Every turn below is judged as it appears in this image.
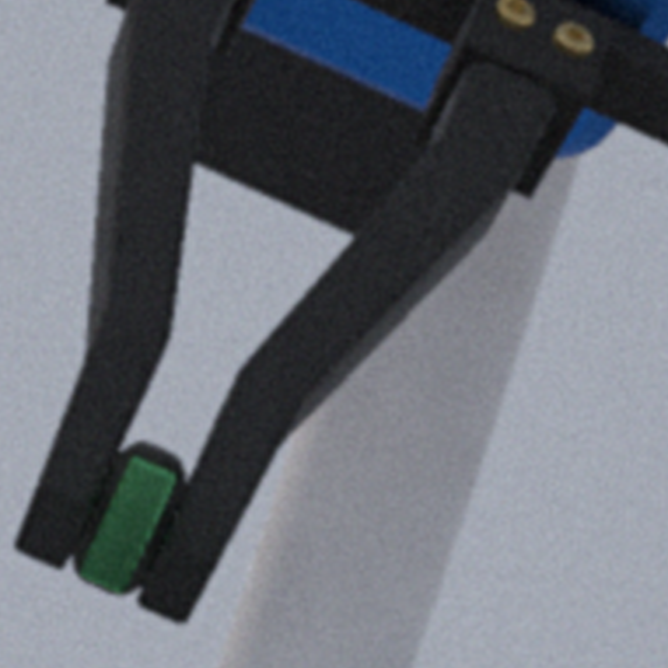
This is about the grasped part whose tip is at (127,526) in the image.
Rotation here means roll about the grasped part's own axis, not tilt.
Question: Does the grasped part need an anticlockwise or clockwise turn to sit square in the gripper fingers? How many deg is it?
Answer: 0°
